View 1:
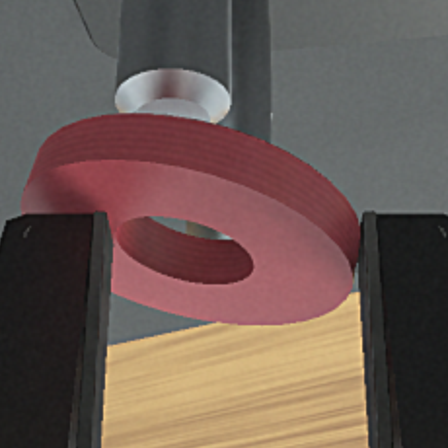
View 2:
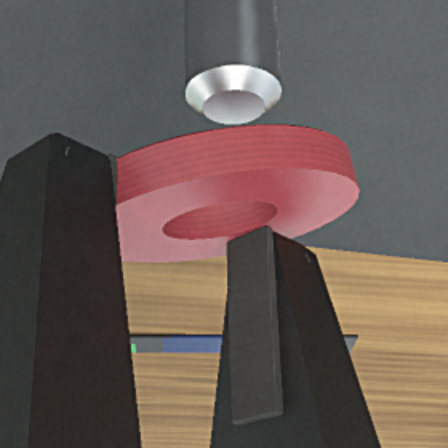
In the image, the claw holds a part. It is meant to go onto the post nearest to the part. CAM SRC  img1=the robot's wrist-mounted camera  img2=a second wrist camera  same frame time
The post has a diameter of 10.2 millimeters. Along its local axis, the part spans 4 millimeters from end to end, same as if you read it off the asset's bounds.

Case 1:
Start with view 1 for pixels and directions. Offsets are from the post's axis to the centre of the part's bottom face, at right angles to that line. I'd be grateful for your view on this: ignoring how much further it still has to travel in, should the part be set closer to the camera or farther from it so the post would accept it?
farther
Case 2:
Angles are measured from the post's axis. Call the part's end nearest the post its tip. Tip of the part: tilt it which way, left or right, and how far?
12.8° to the left
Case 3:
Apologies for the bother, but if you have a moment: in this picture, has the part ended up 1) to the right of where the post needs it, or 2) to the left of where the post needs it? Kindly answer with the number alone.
1
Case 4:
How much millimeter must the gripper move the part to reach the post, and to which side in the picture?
2 mm to the left
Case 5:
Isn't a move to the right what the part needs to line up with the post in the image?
No
